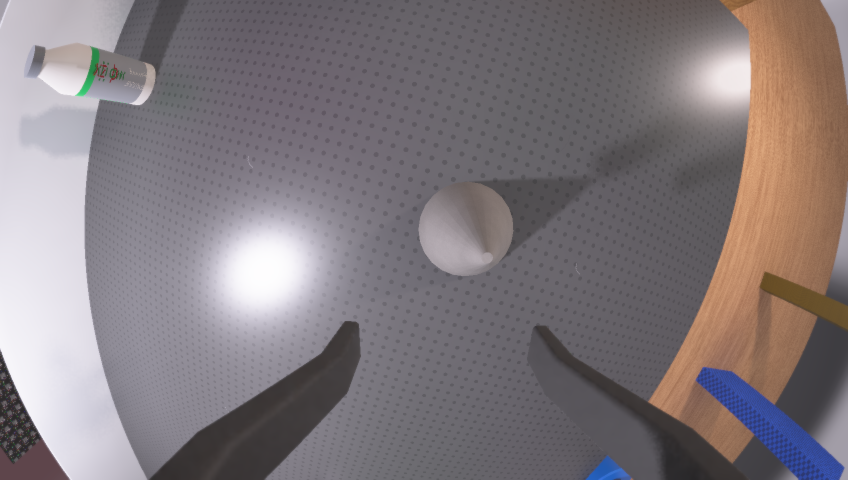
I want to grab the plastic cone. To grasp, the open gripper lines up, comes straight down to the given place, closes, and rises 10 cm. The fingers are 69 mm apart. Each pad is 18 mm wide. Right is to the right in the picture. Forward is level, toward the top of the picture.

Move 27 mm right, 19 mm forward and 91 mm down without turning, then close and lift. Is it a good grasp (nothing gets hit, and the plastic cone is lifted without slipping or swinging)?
Yes

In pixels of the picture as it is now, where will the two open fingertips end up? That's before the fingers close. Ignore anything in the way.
[427, 245] and [528, 249]

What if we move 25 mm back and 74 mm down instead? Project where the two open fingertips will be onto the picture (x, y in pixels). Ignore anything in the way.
[385, 317] and [491, 320]

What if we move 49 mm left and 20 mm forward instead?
[245, 288] and [407, 301]

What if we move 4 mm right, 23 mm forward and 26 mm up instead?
[350, 319] and [575, 322]

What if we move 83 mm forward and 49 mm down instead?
[374, 138] and [510, 144]
